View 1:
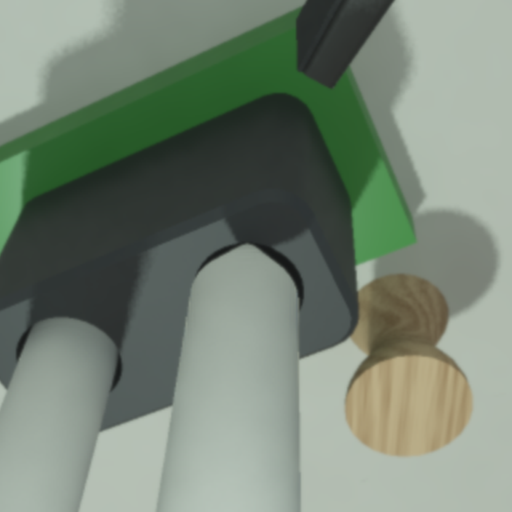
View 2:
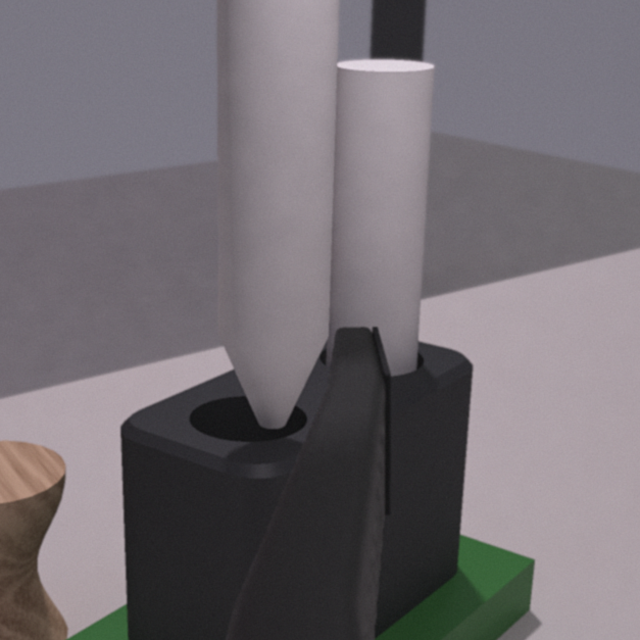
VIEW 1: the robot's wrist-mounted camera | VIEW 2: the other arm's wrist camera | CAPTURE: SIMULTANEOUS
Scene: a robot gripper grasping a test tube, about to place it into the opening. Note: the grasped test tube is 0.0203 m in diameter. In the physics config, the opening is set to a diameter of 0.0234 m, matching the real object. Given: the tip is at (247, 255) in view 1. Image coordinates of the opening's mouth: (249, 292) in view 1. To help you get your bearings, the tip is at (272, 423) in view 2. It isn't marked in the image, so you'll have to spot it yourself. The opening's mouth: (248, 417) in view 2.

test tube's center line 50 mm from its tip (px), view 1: (237, 401)
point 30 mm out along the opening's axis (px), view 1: (241, 375)
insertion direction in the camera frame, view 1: [-0.01, -0.64, 0.77]
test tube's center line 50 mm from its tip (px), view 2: (275, 162)
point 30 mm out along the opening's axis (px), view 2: (249, 271)
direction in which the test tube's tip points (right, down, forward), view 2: [0.00, 0.92, 0.40]
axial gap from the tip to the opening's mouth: 2.8 mm
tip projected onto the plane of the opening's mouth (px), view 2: (272, 436)
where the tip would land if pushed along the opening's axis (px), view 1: (248, 248)
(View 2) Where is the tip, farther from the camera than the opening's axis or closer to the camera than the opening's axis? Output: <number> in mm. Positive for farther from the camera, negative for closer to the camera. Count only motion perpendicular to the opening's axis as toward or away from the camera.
-9.2
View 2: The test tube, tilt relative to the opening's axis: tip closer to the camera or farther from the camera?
farther
